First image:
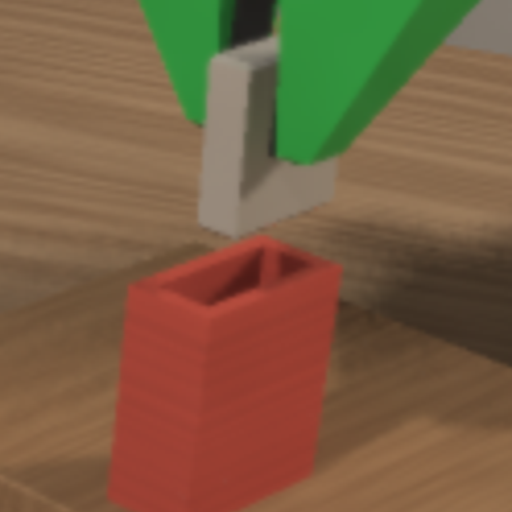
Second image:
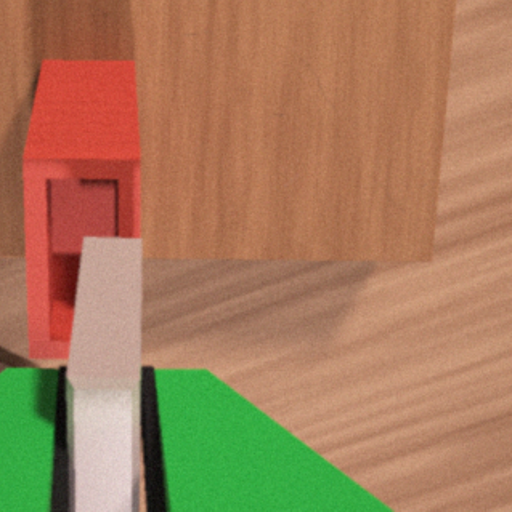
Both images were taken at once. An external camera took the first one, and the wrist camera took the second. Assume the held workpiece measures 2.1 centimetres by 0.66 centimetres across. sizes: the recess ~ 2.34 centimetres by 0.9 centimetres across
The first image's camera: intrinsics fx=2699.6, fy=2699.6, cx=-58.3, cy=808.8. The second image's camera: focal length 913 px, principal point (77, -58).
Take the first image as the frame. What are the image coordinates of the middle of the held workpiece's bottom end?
(265, 217)

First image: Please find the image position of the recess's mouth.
(236, 275)

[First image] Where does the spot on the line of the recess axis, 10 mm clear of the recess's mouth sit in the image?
(245, 206)

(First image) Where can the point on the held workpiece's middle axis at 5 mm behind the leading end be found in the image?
(268, 181)

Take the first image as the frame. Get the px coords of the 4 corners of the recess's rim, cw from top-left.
(156, 285), (264, 244), (315, 264), (207, 307)

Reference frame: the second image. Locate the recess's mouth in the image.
(83, 262)

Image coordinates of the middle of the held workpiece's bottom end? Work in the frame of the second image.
(113, 313)

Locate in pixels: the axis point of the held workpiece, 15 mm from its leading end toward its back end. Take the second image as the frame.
(107, 409)

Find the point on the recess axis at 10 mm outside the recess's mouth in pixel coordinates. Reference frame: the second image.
(80, 312)

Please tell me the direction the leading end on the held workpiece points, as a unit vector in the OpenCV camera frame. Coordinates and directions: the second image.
[0.08, -0.25, 0.96]

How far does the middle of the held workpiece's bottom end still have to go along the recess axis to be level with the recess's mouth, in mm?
9.7 mm

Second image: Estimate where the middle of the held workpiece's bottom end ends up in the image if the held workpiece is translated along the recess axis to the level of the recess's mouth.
(113, 264)

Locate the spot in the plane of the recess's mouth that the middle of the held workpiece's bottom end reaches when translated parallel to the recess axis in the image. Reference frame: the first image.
(256, 284)

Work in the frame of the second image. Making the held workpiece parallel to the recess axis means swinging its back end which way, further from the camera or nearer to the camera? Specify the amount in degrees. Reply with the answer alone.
1° nearer

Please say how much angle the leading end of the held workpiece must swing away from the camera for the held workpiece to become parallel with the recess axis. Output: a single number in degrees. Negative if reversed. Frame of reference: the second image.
1

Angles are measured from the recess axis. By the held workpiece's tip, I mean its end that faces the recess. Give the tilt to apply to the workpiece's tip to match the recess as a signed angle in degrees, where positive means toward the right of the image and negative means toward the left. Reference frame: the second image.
-2°

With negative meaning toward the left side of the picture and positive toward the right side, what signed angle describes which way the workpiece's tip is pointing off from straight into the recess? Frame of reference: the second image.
+2°

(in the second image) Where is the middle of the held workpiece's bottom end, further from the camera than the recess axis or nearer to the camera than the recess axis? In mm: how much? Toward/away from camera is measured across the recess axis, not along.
0.2 mm further
